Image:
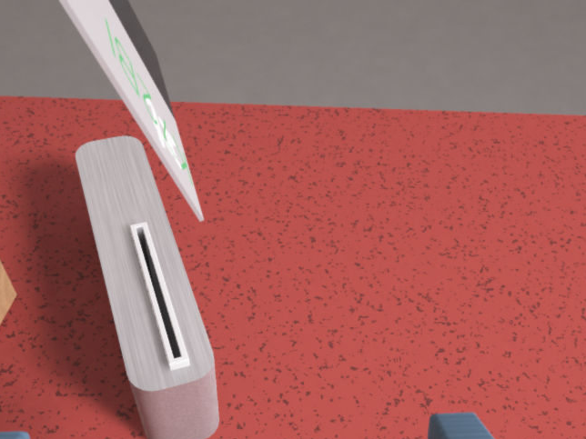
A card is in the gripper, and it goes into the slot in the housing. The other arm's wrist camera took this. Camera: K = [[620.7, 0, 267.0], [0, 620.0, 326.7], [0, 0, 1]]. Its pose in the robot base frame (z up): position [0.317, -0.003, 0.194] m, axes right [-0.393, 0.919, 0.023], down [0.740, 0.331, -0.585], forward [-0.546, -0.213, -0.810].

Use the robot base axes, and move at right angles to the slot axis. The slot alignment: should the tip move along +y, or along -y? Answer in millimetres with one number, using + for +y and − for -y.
-13.2

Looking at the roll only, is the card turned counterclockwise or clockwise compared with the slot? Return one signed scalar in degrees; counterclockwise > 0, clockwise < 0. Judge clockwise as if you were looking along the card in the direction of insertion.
-4

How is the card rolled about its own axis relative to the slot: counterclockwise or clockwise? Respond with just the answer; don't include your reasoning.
Clockwise

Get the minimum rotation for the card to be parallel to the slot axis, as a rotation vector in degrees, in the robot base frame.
[-10, -17, 0]

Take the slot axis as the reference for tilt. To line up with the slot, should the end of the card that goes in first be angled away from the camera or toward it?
toward

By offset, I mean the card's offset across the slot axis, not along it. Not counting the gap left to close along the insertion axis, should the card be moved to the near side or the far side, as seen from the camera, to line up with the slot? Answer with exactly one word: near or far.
far

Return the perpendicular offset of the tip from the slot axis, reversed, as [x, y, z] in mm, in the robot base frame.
[0.9, -13.2, 0.0]

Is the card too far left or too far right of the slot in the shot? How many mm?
Right, 11.4 mm

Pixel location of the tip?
(176, 131)

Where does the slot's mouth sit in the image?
(156, 286)

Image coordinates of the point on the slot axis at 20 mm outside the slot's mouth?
(148, 242)

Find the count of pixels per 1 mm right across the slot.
3.2

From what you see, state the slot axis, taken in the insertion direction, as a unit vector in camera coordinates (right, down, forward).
[-0.02, 0.59, 0.81]

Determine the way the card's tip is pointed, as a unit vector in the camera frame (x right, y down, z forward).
[0.25, 0.40, 0.88]

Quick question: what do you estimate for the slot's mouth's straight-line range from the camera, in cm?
19.9 cm

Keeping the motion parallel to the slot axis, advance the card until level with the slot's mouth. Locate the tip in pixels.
(195, 298)

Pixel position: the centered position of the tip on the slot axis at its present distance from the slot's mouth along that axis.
(124, 118)
